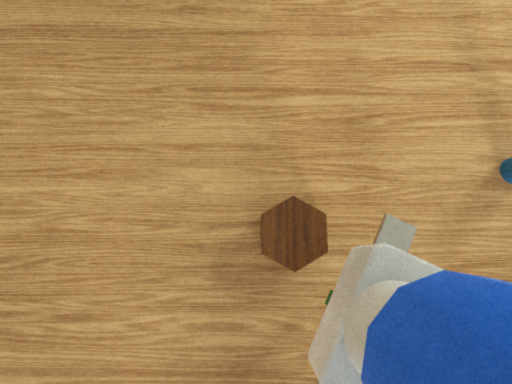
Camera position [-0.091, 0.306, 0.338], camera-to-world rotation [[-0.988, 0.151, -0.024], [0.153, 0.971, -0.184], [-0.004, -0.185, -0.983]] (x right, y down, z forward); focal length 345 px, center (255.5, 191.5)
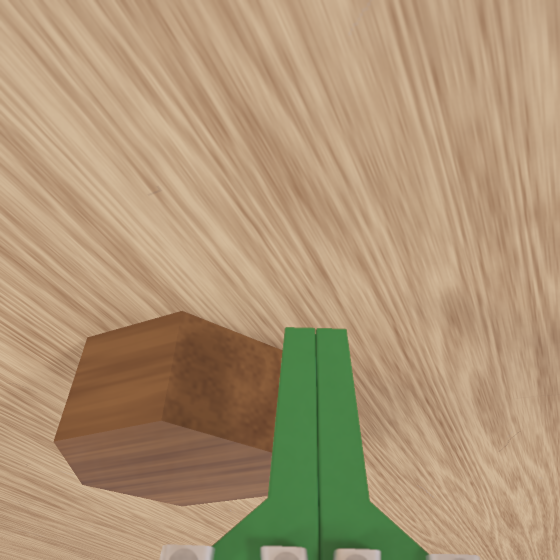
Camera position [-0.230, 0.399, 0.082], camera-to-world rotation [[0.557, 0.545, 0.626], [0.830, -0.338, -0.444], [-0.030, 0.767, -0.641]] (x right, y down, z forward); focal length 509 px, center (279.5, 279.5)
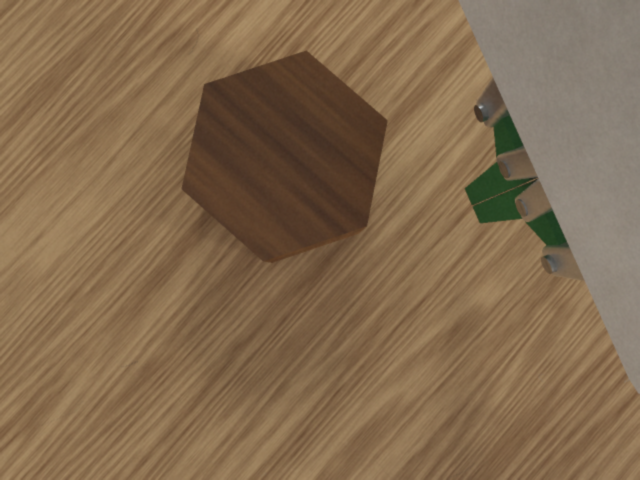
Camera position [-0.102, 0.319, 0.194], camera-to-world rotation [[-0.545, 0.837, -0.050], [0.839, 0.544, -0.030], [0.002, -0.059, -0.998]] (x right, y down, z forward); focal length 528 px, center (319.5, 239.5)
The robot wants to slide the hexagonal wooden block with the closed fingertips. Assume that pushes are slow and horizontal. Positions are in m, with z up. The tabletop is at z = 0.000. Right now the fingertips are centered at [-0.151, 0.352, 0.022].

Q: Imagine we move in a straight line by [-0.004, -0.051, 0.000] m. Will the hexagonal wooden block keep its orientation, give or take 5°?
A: No.

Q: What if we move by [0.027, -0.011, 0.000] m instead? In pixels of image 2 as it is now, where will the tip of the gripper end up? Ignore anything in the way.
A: [331, 403]

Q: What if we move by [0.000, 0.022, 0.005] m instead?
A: [417, 331]

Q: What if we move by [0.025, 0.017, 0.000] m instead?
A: [436, 370]

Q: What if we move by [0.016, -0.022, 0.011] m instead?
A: [269, 439]
